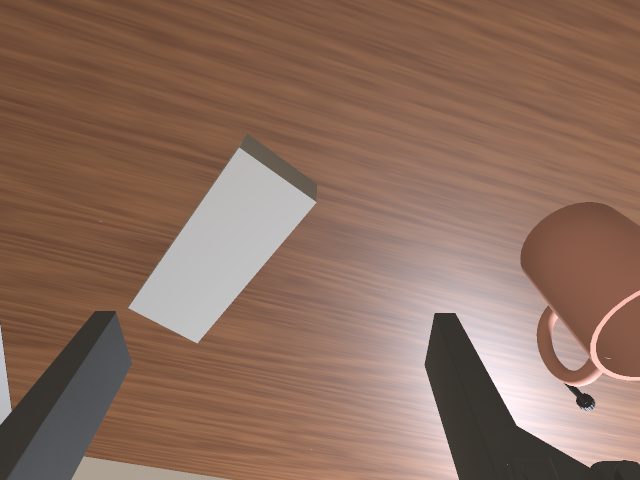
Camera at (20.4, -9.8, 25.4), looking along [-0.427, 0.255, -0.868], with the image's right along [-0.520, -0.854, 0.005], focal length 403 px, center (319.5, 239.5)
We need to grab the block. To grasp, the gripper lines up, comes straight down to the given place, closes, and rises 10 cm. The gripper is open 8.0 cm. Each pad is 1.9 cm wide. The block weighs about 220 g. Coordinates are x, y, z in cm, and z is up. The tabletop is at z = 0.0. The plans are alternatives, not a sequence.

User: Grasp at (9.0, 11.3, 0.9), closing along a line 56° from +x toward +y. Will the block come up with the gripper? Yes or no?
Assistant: No

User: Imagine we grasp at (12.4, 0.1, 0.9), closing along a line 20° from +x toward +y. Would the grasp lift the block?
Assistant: Yes

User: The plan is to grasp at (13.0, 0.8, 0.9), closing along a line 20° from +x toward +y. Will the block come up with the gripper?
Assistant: Yes.

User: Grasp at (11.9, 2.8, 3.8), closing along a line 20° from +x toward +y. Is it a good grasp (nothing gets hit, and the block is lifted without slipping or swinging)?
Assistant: No.

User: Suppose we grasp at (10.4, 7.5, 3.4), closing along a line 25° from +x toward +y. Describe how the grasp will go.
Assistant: The fingers miss it, and close on air.
